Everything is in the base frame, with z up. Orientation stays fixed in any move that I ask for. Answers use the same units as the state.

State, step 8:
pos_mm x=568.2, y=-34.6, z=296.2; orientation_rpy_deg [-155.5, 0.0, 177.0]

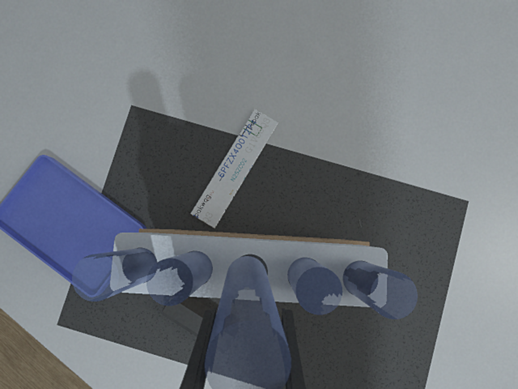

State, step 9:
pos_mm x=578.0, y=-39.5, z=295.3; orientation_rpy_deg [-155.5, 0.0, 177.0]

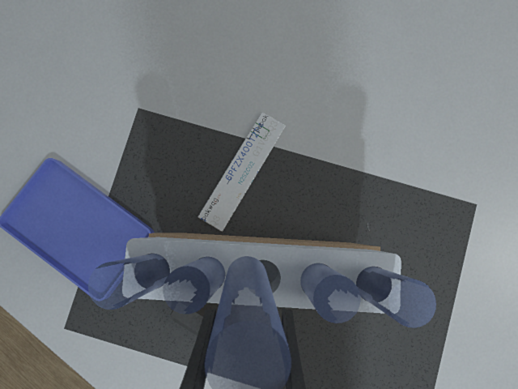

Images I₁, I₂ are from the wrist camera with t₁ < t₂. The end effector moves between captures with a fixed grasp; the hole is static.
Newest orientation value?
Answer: [-155.5, 0.0, 177.0]
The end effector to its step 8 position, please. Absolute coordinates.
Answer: x=568.2, y=-34.6, z=296.2
